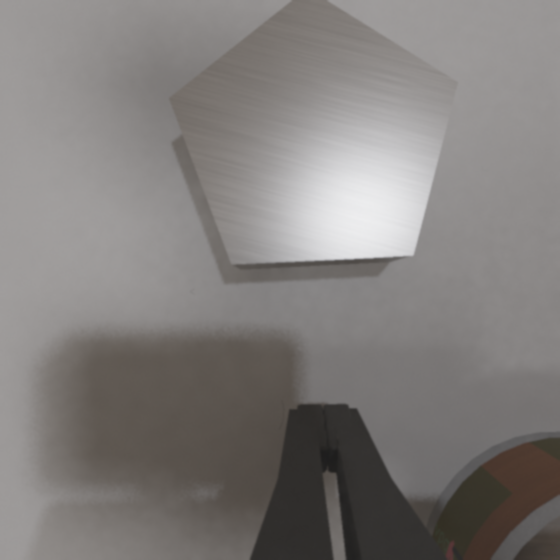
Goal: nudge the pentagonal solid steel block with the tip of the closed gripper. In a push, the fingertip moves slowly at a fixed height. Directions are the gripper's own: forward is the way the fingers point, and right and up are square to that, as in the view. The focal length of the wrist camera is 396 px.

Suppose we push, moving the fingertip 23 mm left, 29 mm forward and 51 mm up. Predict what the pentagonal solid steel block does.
It slides, and turns clockwise by about 20° (seen from above).

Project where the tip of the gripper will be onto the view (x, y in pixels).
(236, 205)

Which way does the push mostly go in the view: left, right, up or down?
up

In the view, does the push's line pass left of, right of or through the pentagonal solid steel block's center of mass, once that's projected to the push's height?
Left of it

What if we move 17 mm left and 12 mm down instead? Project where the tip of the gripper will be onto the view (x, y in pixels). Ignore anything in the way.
(261, 446)

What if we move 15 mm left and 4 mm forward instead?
(267, 405)

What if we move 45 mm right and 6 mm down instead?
(479, 429)

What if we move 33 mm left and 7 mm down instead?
(205, 434)
